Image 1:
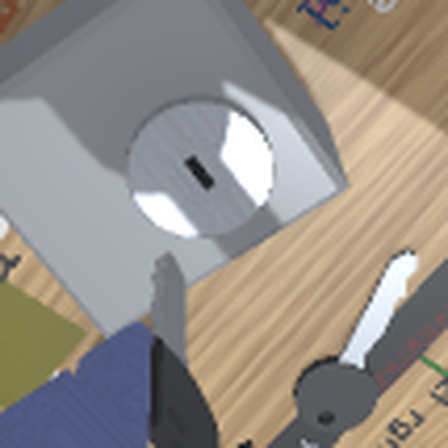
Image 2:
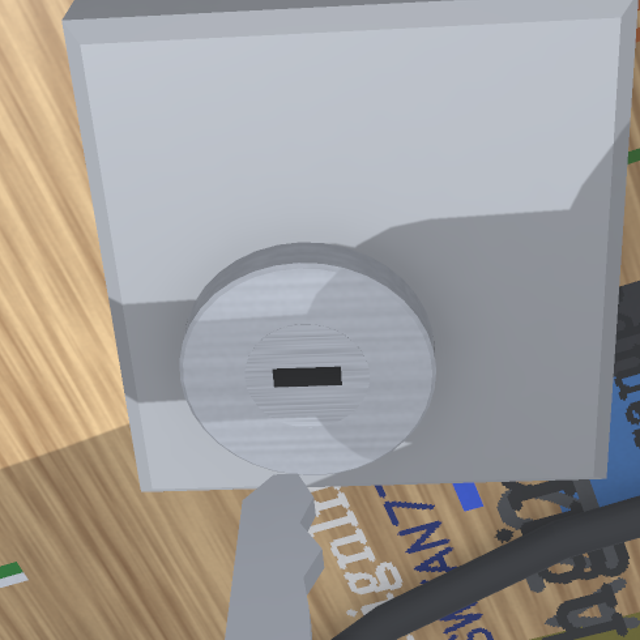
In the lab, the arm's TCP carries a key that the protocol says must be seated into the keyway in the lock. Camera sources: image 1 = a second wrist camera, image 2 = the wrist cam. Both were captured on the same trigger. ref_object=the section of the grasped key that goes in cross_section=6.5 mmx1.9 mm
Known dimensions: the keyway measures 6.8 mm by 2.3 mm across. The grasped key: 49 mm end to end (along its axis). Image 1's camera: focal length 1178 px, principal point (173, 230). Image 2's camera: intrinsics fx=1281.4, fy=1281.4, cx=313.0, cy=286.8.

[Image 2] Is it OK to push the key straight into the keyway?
Not yet. Move the key 1.1 mm to the right and 6.8 mm away from the viewer. Then push it straight in.

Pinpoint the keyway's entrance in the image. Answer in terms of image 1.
(200, 173)

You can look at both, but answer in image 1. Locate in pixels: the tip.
(168, 259)

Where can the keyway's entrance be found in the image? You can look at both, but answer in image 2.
(307, 376)

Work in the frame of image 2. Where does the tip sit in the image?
(286, 483)

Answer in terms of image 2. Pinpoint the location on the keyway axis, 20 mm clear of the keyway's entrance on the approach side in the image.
(298, 508)

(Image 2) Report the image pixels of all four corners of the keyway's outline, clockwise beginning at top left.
(272, 368), (340, 366), (342, 385), (274, 387)

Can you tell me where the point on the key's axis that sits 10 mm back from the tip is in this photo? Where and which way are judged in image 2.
(279, 570)

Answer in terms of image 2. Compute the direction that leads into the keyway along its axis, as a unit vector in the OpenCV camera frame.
[0.03, -0.51, 0.86]

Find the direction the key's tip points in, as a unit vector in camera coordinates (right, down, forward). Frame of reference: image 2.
[0.03, -0.51, 0.86]

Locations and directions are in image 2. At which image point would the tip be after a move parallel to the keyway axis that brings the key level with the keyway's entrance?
(300, 318)

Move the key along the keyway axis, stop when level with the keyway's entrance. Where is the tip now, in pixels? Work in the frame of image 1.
(168, 195)
